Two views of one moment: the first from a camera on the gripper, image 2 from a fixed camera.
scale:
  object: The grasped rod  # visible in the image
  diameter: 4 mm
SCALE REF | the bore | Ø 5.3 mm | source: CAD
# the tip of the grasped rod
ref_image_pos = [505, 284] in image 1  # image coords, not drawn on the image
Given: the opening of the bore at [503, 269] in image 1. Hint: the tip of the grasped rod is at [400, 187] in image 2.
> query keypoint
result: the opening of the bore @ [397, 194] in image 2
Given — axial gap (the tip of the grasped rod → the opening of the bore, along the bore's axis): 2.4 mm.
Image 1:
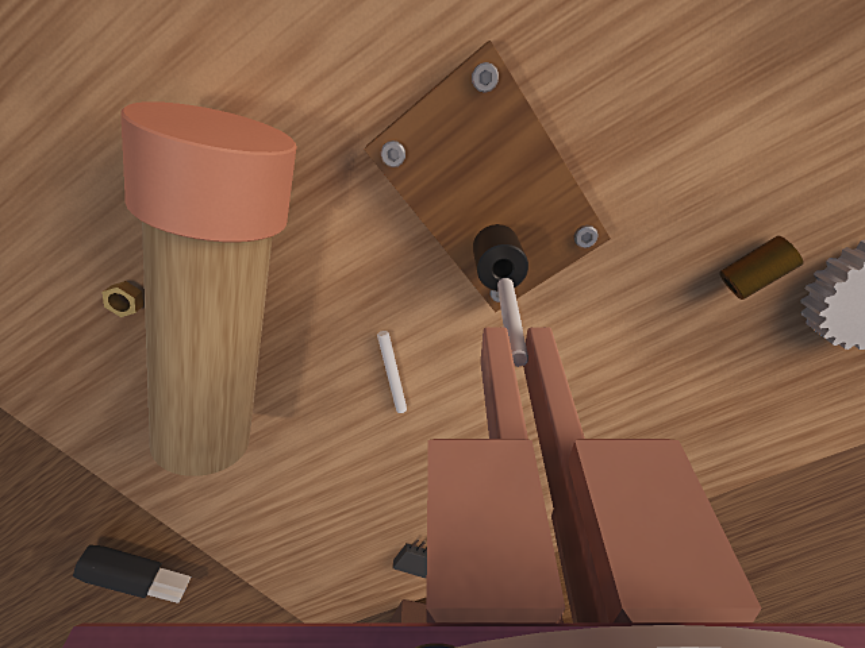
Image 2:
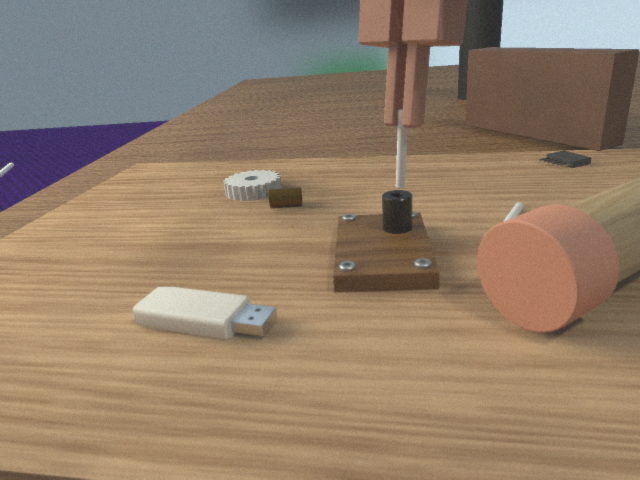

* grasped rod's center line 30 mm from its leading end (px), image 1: [516, 347]
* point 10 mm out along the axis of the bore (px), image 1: [508, 285]
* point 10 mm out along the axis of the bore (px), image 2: [396, 173]
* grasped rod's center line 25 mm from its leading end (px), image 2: [402, 131]
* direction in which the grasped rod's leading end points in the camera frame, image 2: [0.03, 0.90, 0.44]
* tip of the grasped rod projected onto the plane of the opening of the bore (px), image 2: [400, 192]
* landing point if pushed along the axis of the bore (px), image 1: [503, 280]
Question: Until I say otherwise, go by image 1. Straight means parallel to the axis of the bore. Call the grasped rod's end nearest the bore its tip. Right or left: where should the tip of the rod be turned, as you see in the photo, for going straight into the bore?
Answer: left
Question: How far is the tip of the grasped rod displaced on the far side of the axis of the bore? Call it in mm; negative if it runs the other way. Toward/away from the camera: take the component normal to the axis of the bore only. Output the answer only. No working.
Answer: +3.2
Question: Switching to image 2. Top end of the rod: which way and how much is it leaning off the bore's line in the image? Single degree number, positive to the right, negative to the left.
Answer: 3°
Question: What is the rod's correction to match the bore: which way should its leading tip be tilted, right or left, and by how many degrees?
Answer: Right, 3 degrees
